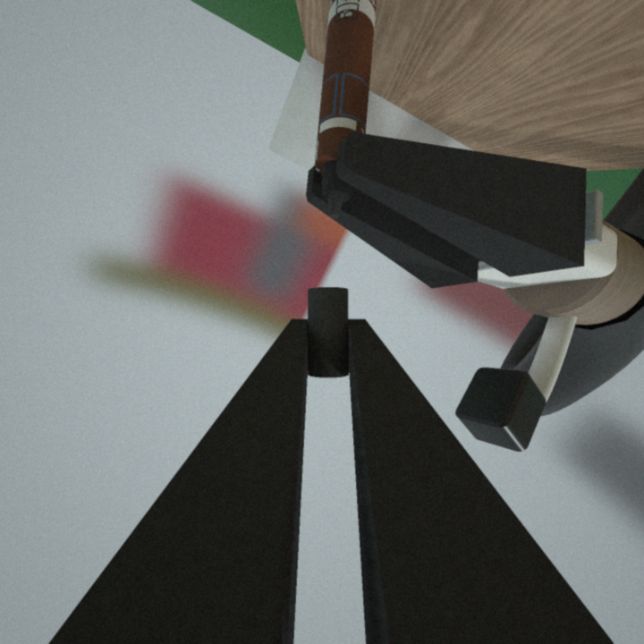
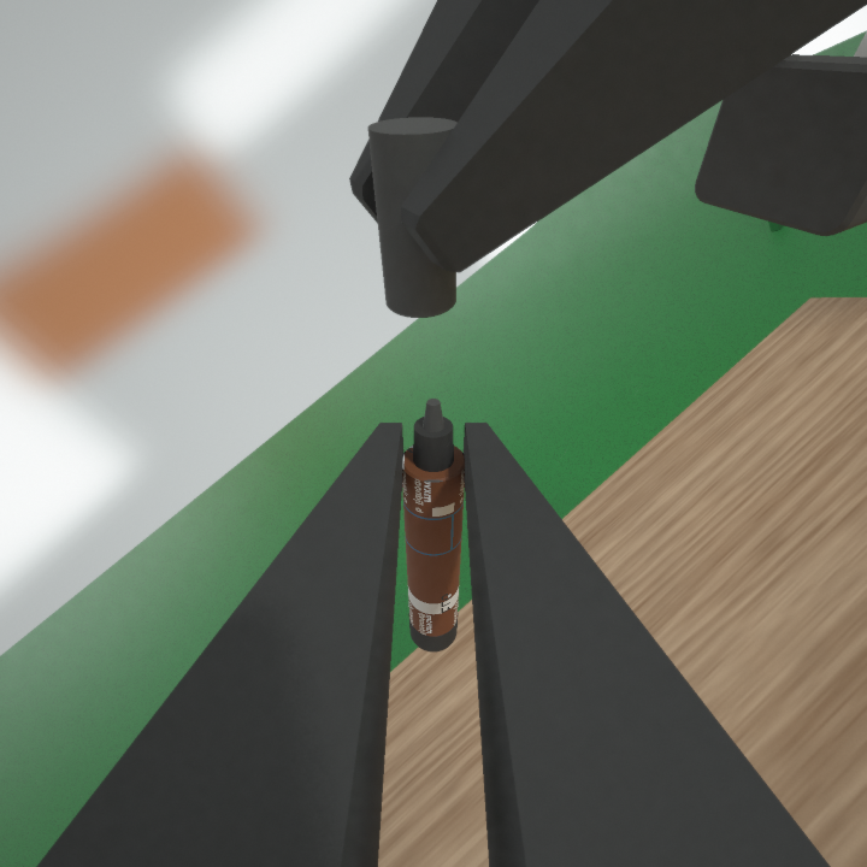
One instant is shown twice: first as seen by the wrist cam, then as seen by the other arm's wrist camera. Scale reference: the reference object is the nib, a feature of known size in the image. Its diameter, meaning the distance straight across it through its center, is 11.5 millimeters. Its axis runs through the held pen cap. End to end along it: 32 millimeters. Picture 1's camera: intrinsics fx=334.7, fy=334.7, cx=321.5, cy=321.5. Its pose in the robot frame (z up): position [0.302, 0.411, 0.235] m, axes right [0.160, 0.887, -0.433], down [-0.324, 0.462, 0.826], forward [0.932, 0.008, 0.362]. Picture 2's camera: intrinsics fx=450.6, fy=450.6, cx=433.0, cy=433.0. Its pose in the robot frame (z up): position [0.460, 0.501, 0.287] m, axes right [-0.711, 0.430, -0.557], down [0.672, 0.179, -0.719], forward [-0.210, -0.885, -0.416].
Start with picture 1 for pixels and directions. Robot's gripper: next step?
Tilt the held pen cap's back end 5° to the left and 5° nearer to the camera, pivoting on its leading end. Move the held pen cap 3 mm nearer to the camera. Then slide it straight on.
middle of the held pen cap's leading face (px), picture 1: (327,289)
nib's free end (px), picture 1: (334,216)
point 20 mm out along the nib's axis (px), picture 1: (329,269)
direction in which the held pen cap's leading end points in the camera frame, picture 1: [0.00, -1.00, 0.01]
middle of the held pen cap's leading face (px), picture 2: (421,301)
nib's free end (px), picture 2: (433,402)
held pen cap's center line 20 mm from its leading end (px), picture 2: (416,200)
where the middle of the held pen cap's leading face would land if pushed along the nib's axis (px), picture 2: (422,405)
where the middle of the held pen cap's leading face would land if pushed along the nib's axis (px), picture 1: (334,219)

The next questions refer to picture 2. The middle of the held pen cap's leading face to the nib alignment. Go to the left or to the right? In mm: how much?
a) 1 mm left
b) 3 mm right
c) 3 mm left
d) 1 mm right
b

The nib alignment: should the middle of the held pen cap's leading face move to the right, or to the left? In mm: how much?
right, 3 mm
